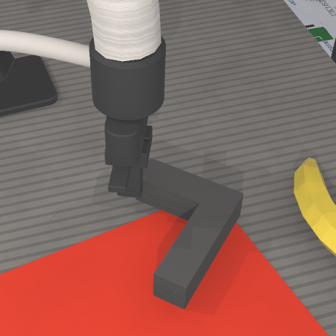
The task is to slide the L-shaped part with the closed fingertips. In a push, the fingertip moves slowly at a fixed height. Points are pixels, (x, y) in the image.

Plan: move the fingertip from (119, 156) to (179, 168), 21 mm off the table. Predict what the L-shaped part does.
It slides, and turns clockwise by about 20° (seen from above).

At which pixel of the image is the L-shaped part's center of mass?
(190, 223)
